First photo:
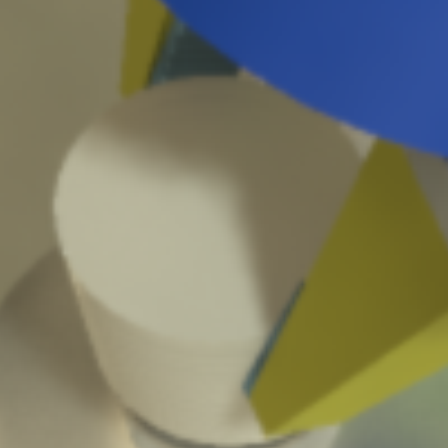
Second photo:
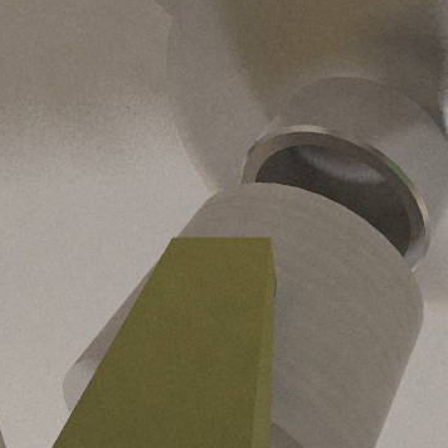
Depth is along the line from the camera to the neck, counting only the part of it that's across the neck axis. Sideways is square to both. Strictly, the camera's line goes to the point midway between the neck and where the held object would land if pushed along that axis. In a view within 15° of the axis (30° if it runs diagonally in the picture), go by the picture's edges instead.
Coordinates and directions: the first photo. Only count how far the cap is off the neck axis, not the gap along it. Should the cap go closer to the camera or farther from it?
Farther
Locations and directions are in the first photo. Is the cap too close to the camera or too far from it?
Too close
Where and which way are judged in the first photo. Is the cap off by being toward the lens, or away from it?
Toward the lens, 1.3 mm.
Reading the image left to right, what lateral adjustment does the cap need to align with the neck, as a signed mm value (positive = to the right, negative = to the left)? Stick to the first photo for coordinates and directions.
-1.6 mm
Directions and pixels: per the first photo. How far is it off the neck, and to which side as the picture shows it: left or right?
1.6 mm to the right
